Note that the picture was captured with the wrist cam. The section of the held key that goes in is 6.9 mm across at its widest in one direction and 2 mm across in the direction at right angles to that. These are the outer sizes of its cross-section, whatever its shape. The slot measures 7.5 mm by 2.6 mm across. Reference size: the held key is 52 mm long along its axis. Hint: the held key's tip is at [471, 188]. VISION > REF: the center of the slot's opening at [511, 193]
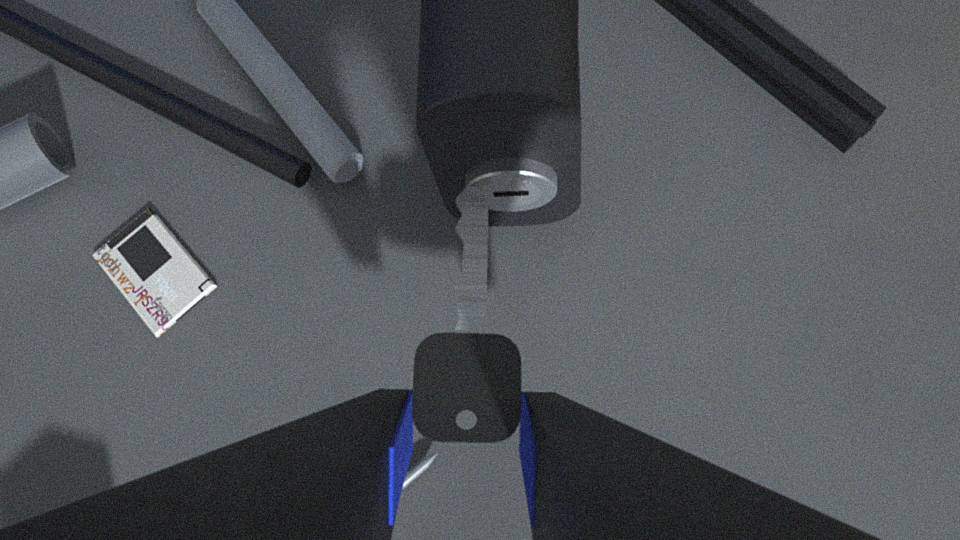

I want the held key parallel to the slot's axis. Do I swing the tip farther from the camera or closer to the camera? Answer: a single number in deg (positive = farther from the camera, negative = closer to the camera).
1

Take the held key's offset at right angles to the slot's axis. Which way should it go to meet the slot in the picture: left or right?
Right

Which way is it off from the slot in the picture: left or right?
Left

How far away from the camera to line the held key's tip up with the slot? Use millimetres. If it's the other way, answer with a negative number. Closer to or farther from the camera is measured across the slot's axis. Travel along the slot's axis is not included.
3

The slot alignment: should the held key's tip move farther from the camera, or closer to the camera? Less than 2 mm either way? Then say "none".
Farther

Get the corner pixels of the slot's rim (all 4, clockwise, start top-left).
[492, 191], [528, 190], [529, 195], [493, 196]

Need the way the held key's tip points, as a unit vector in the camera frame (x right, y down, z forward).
[0.02, -0.95, 0.32]

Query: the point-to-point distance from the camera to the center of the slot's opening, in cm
16.5 cm

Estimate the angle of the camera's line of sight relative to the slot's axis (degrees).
65°

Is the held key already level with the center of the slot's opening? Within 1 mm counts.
Yes

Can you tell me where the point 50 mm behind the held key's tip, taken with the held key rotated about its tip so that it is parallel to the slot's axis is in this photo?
[468, 432]

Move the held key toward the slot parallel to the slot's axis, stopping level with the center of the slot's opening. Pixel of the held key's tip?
[471, 187]

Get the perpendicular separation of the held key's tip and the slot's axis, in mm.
9 mm
